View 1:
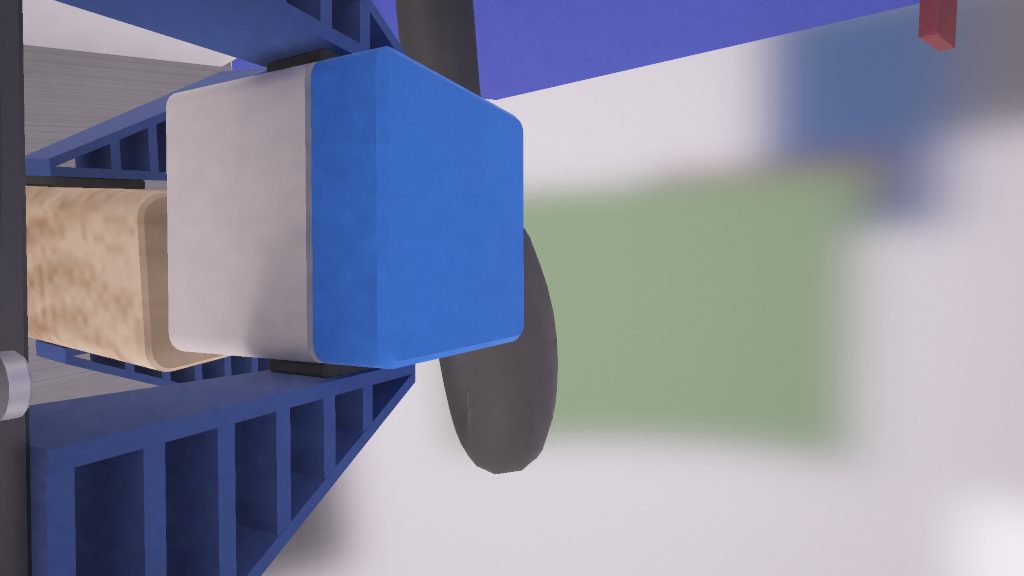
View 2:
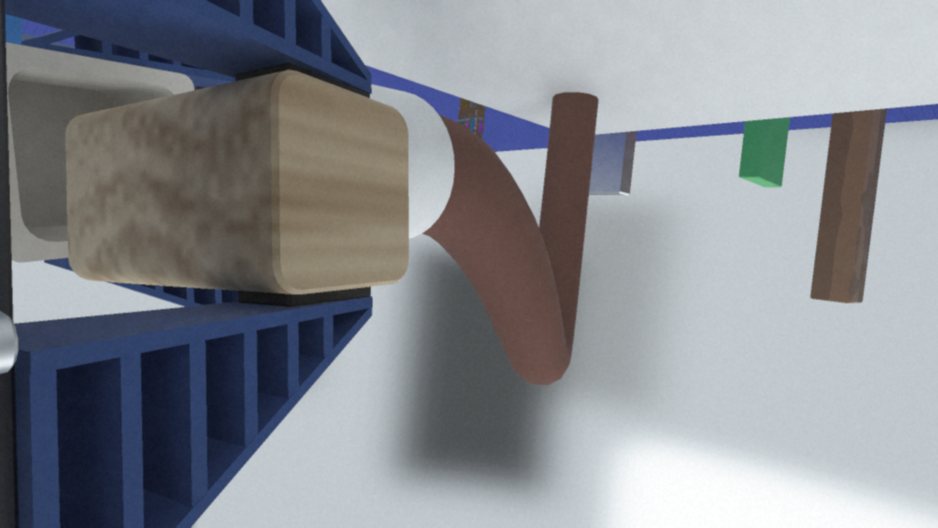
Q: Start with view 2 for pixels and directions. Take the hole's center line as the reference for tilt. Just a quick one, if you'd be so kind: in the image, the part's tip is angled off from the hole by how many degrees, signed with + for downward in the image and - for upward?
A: +5°

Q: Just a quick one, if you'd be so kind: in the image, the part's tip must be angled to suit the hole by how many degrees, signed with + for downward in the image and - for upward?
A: -5°

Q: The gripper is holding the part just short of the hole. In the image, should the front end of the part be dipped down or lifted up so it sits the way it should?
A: up

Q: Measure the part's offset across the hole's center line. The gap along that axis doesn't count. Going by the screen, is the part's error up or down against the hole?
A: The error is down on the screen.

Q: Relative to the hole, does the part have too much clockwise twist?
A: Yes.

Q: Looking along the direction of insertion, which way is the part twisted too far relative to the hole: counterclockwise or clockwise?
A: clockwise

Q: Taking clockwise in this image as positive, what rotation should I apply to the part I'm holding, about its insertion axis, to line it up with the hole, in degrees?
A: -6°

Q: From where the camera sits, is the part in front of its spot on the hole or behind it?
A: behind

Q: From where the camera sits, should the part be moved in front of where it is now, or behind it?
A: in front
